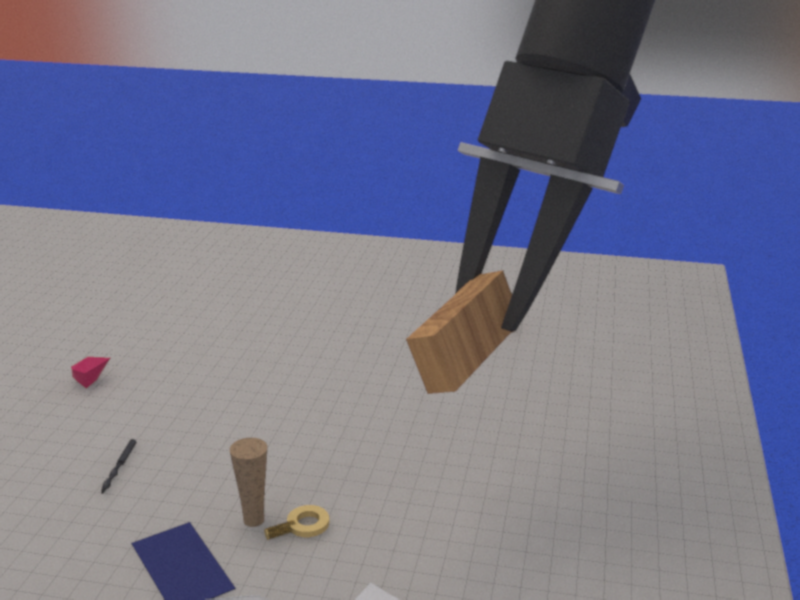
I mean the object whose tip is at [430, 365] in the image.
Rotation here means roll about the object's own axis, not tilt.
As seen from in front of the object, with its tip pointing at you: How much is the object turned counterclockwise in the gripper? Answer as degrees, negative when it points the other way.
23

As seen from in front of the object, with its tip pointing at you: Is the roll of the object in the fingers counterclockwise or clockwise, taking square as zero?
counterclockwise

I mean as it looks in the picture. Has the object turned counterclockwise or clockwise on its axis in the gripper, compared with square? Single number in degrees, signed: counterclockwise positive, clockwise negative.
23
